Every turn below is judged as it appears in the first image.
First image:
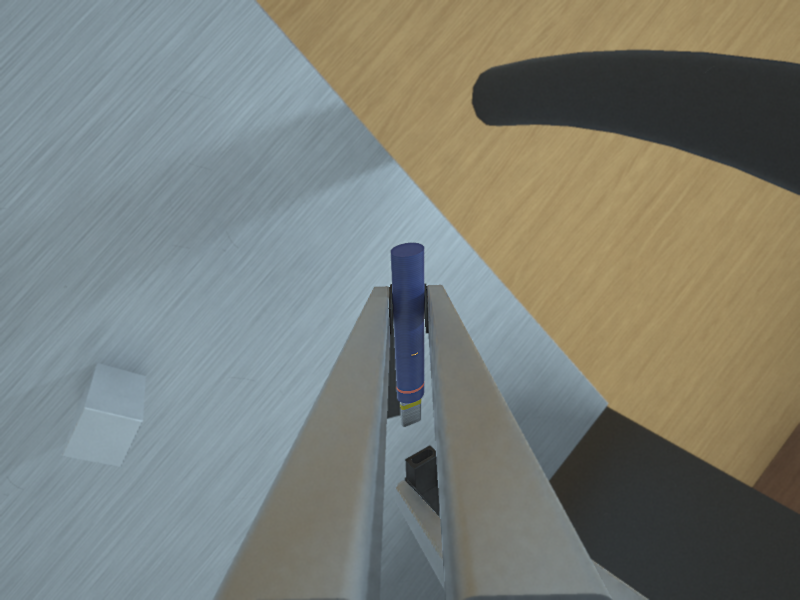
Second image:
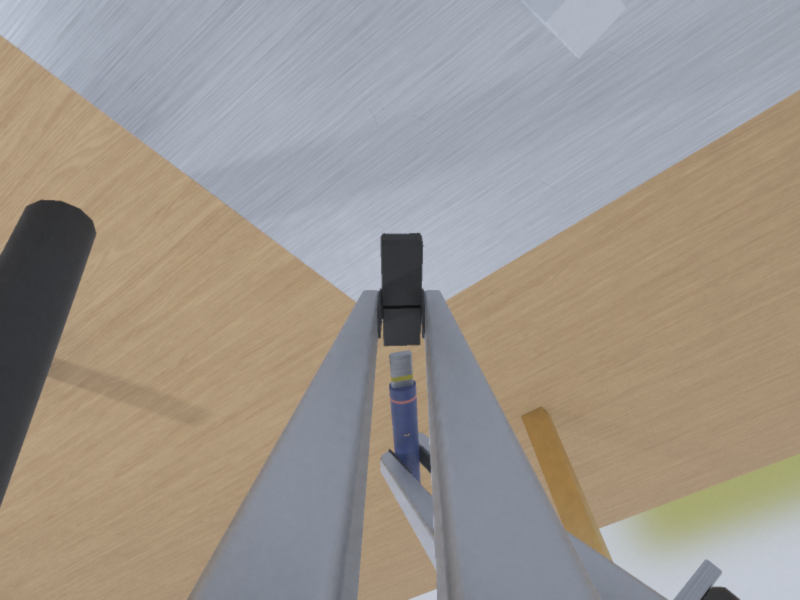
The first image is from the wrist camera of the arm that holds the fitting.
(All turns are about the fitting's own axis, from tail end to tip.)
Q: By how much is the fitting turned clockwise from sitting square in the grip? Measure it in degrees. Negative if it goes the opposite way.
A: -26

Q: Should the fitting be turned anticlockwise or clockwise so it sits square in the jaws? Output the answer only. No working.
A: Clockwise

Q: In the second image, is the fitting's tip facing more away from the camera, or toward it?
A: Toward
